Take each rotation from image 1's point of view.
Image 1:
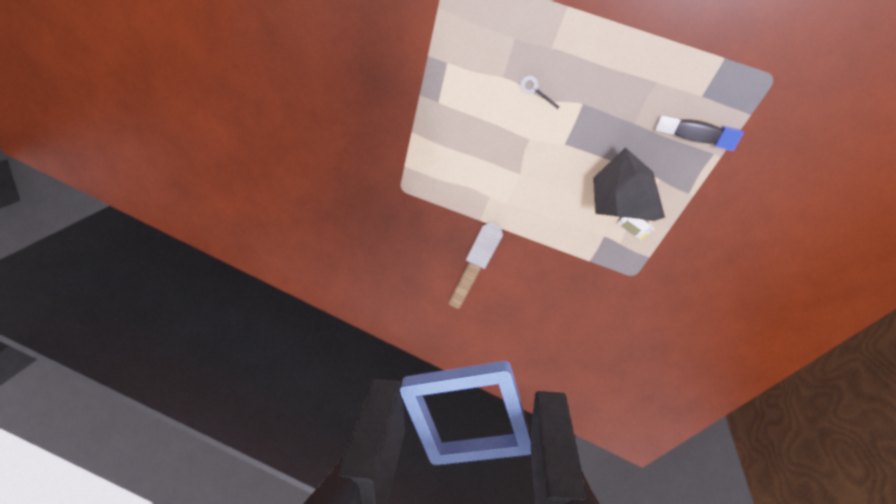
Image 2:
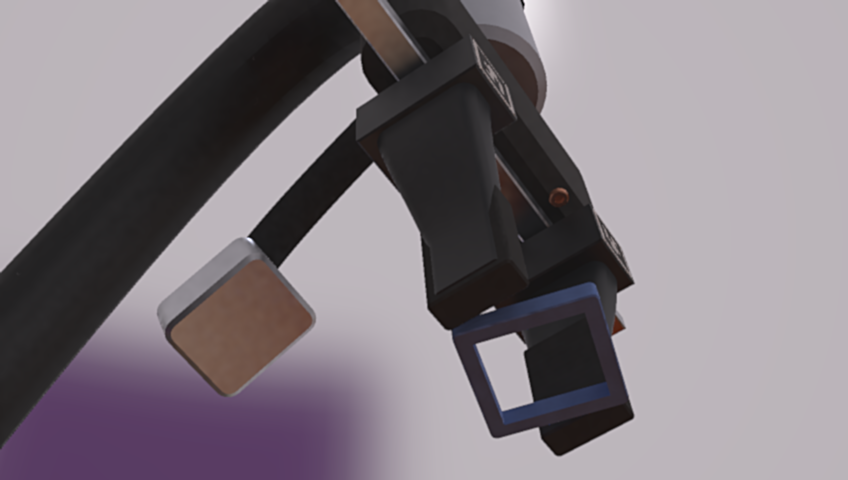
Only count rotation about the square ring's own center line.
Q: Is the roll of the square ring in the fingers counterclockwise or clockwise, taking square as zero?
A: Counterclockwise

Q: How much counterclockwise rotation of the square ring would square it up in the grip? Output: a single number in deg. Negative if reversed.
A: -16
